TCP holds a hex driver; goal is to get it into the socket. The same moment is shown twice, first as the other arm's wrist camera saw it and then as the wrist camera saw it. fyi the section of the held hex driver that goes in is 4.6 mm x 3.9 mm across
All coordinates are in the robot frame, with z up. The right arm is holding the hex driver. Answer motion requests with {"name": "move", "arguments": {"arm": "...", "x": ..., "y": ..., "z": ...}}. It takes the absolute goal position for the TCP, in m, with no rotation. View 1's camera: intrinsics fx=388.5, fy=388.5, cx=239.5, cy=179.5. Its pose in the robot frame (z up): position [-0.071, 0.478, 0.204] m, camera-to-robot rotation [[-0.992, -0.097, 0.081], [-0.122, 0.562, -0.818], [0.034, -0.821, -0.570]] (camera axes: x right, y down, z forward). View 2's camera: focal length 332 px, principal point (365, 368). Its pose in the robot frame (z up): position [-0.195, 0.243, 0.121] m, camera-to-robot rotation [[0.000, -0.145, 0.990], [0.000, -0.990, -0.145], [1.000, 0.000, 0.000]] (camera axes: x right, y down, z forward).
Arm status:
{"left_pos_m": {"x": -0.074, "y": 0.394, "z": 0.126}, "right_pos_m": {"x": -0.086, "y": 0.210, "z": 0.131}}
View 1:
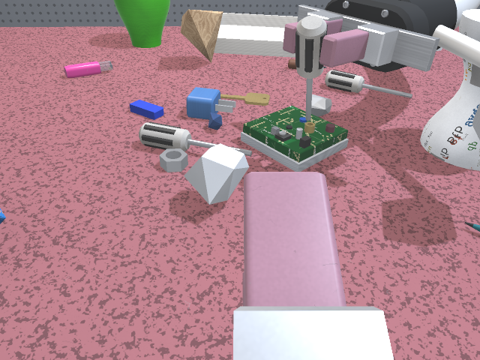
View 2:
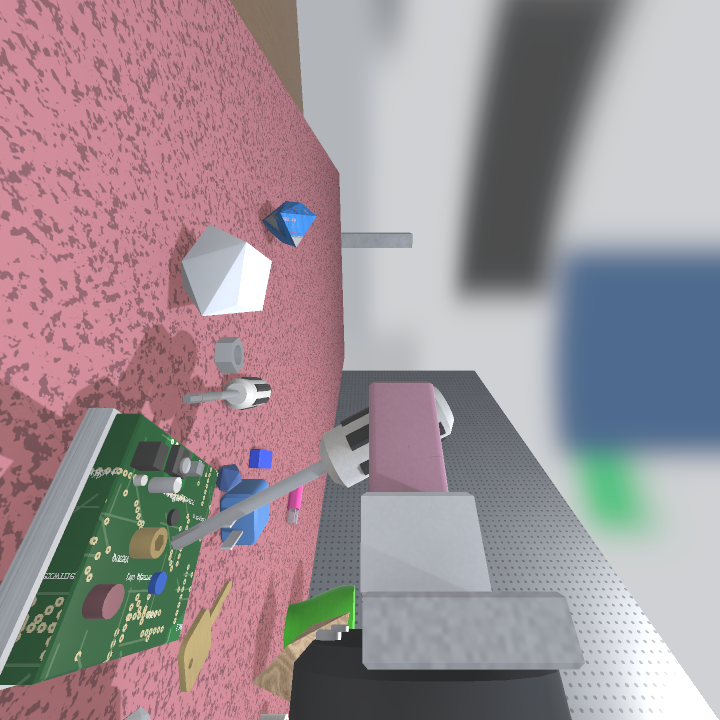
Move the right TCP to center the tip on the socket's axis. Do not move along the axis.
{"name": "move", "arguments": {"arm": "right", "x": -0.088, "y": 0.212, "z": 0.131}}
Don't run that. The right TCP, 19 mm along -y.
{"name": "move", "arguments": {"arm": "right", "x": -0.086, "y": 0.191, "z": 0.131}}
